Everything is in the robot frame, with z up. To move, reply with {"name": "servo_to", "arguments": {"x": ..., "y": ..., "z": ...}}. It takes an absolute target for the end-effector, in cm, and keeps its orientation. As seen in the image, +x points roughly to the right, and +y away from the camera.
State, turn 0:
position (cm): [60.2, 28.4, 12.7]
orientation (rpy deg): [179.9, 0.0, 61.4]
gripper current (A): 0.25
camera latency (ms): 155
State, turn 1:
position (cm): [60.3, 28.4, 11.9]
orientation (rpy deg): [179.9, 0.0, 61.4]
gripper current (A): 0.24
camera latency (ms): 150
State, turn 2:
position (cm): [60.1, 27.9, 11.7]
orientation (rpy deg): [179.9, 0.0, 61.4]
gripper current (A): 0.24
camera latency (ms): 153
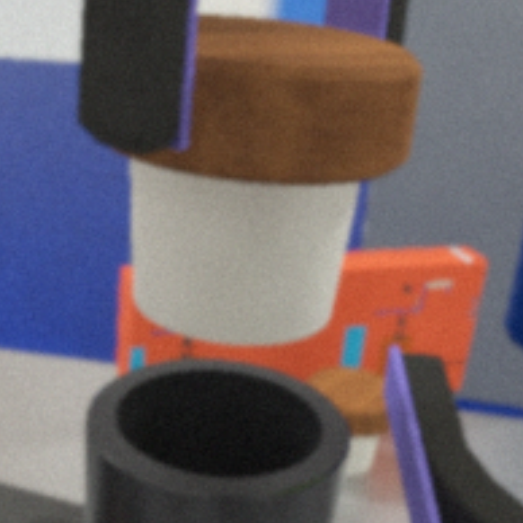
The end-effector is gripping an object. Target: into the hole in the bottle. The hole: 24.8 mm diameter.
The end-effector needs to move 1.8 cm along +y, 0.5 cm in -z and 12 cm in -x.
{"name": "servo_to", "arguments": {"x": 48.1, "y": 29.7, "z": 11.2}}
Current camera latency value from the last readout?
153 ms
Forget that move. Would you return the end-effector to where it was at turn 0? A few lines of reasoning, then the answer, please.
Now at [60.1, 27.9, 11.7]
Move by [0.1, 0.5, 1.0]
x: 60.1 + 0.1 = 60.2
y: 27.9 + 0.5 = 28.4
z: 11.7 + 1.0 = 12.7
=> {"name": "servo_to", "arguments": {"x": 60.2, "y": 28.4, "z": 12.7}}
